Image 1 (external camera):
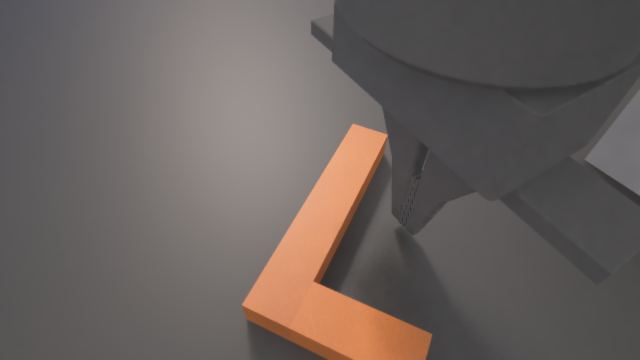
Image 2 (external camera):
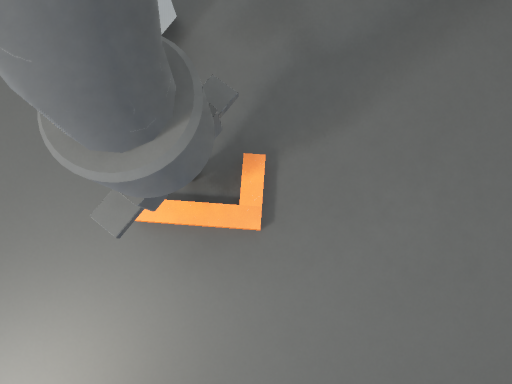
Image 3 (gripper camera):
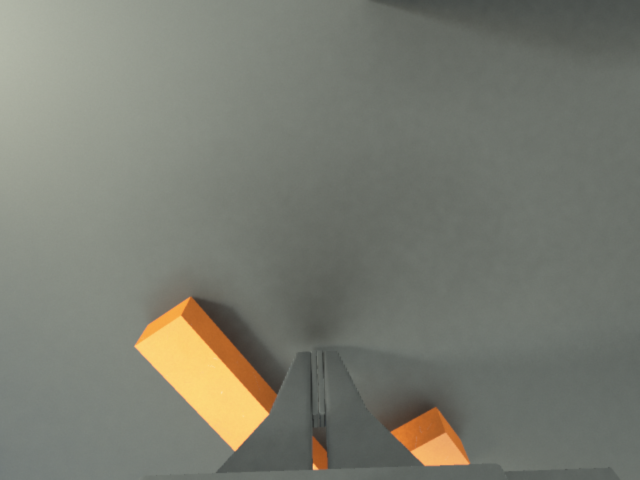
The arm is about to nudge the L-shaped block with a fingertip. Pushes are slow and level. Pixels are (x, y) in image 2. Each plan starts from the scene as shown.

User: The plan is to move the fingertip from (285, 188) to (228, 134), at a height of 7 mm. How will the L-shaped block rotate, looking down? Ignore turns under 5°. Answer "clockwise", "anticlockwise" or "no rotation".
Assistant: anticlockwise

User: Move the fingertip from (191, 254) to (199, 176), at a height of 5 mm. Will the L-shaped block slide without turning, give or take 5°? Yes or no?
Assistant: No

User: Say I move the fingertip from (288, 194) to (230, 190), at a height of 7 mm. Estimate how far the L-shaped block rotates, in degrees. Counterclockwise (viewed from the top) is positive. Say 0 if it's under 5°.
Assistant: 7

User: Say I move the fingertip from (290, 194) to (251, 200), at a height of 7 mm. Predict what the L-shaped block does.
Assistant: It slides along with almost no turn.

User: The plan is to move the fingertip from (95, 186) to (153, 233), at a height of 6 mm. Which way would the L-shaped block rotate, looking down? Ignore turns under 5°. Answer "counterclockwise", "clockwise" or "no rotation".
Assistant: counterclockwise

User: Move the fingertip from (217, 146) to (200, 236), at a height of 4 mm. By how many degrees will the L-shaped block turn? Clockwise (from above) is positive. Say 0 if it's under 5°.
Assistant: -27
